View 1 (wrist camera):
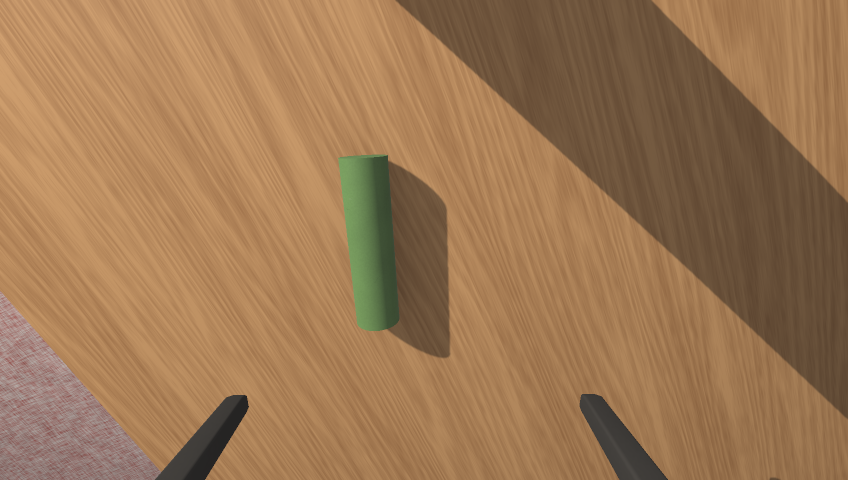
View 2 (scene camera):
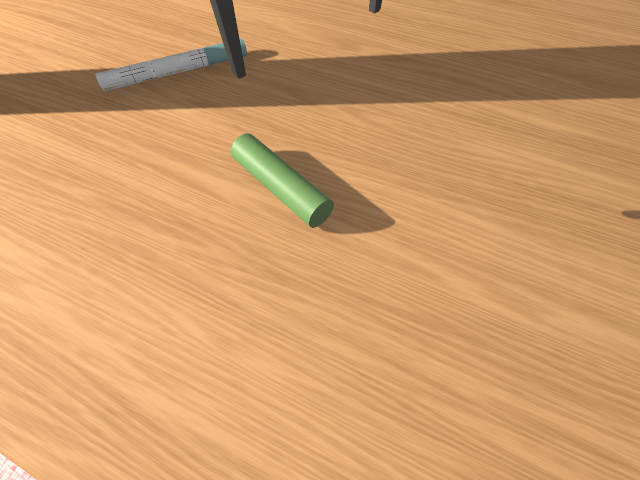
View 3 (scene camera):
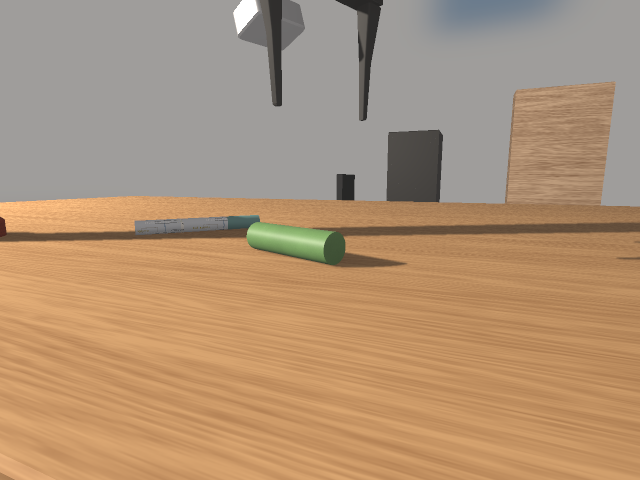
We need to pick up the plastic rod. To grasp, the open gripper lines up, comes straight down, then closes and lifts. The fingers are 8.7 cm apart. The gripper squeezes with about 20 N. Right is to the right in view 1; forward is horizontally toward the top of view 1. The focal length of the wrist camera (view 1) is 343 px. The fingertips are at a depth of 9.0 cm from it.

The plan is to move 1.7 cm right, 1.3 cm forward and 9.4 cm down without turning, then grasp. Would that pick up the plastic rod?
No

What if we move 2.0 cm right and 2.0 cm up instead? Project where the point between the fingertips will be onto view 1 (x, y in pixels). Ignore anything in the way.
(506, 475)

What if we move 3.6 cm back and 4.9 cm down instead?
(417, 383)

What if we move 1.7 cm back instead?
(414, 450)
